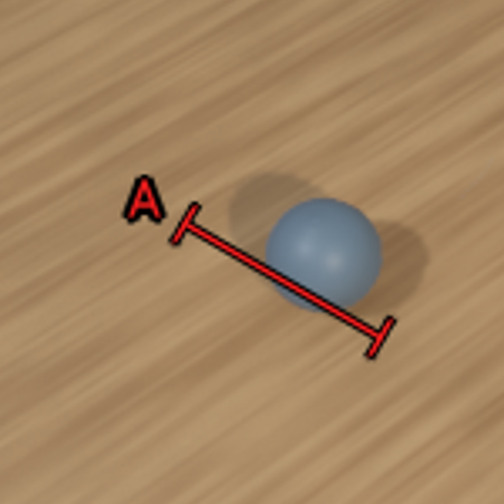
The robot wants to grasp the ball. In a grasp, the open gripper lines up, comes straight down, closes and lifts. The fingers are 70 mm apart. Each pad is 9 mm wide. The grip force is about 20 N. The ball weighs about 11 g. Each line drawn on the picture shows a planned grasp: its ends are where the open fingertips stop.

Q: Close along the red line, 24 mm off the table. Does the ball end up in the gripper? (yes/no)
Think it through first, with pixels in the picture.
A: Open fingertips: [185, 223] and [380, 337]
Way in: clear.
The fingers overlap it by 4 mm from their tips.
They only catch its edge, so the first finger pushes it aside.
Answer: no
